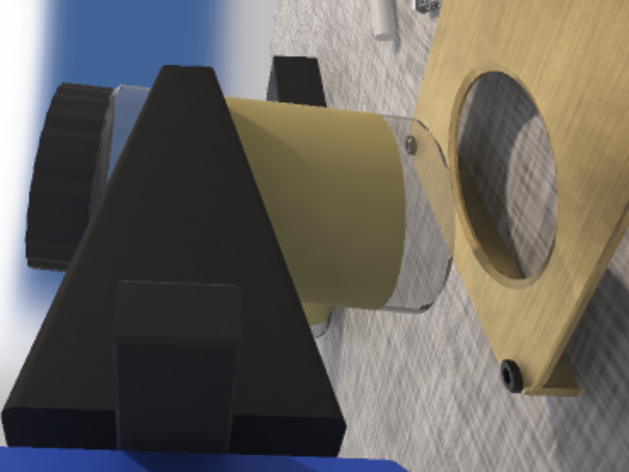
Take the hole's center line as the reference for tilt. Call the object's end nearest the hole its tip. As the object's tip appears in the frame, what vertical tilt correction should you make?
Tip tilted up

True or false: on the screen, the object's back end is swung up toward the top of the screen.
True

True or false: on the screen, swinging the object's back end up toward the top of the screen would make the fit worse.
True

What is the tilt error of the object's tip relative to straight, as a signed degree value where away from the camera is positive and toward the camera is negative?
+2.6°

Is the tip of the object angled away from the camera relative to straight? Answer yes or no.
yes

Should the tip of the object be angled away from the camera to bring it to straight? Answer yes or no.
no

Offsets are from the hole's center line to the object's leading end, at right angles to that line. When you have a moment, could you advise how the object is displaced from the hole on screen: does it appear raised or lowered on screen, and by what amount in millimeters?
Lowered, 10.1 mm

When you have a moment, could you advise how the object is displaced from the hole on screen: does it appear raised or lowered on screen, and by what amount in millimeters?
Lowered, 10.1 mm
